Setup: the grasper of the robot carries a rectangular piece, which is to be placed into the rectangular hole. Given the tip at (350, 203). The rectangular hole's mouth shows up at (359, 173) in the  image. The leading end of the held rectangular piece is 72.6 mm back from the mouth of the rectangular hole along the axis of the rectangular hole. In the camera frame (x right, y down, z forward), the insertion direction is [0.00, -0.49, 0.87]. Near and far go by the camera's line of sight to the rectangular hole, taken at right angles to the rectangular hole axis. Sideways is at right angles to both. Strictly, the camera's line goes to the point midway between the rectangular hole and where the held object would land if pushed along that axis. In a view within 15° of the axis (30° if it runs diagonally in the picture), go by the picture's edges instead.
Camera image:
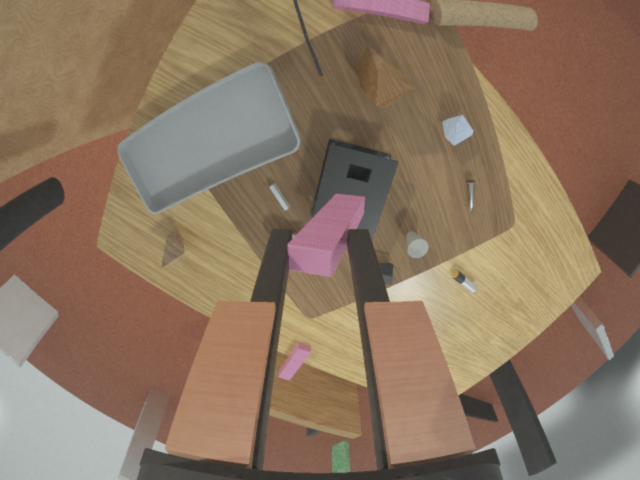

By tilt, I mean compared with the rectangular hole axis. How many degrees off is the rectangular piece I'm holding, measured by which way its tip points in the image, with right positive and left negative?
14°
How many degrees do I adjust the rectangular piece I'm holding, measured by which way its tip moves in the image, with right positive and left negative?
-14°
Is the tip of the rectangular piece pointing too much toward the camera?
No
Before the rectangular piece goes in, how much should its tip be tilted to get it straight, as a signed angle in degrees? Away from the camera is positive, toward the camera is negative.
-11°
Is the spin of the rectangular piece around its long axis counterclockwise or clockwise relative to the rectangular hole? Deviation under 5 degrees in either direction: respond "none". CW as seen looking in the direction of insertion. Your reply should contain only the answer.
counterclockwise
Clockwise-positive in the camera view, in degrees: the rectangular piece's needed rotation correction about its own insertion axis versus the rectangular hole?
13°
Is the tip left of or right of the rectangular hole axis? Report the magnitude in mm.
left, 16.2 mm
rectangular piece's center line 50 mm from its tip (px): (333, 226)
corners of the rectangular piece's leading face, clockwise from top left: (337, 194), (363, 197), (362, 212), (336, 209)
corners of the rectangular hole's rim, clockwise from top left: (350, 163), (372, 169), (368, 182), (346, 177)
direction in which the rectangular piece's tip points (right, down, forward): [0.29, -0.39, 0.87]
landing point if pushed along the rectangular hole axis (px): (343, 176)
